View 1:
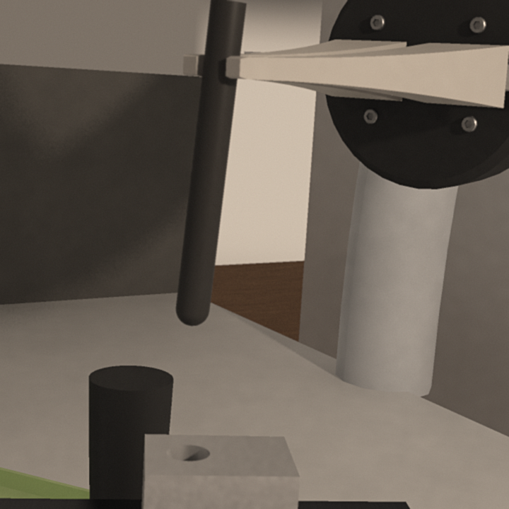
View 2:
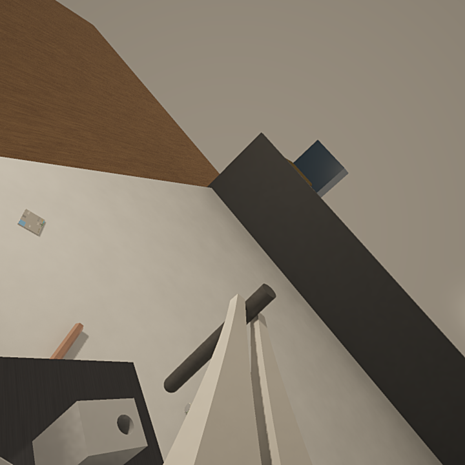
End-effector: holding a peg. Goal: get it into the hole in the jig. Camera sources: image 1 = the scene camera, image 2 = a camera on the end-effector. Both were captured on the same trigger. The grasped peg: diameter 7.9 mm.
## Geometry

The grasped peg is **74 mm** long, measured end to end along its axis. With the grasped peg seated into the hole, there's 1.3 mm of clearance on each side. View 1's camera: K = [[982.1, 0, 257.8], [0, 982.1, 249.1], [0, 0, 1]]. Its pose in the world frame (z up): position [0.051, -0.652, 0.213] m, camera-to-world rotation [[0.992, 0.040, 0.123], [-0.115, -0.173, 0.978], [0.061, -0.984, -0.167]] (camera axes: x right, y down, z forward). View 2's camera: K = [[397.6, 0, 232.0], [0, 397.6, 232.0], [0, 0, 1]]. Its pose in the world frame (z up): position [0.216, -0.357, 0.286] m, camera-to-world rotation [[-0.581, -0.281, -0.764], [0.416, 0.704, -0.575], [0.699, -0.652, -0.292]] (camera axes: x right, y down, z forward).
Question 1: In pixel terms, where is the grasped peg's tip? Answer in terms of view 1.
(190, 325)

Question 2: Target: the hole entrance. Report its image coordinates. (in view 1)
(188, 452)

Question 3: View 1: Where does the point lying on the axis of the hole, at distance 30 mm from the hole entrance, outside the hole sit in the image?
(194, 331)

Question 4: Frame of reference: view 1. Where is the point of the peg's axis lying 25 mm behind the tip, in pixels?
(203, 220)

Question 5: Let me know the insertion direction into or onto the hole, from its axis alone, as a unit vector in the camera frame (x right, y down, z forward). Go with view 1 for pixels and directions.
[-0.06, 0.98, 0.17]

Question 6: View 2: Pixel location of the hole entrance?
(125, 424)

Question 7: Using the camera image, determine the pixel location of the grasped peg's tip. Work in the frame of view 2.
(167, 388)

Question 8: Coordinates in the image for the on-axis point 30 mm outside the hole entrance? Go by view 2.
(163, 392)

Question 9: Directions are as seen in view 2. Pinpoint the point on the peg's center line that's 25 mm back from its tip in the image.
(198, 358)

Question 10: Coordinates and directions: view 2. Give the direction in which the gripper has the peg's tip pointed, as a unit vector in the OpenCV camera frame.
[-0.65, 0.69, 0.32]

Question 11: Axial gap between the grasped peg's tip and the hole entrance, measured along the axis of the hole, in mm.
32 mm

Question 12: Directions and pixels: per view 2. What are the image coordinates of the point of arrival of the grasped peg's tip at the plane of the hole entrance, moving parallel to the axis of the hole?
(126, 422)

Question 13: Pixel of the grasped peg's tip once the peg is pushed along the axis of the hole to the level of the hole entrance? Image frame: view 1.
(184, 454)

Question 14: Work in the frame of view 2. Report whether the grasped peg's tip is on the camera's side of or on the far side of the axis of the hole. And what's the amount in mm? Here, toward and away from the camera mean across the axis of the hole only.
1 mm to the far side

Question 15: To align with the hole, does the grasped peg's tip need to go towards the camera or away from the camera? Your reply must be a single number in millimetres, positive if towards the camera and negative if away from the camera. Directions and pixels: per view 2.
1

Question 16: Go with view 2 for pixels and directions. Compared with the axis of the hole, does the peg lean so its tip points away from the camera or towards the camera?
away

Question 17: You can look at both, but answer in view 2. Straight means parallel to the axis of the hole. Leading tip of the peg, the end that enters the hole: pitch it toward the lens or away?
Toward the lens

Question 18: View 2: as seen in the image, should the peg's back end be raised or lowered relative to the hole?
it should be lowered.

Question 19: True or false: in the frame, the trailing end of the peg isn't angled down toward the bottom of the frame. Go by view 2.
True

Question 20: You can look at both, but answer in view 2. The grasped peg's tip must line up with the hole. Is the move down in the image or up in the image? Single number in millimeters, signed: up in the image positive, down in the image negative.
-1
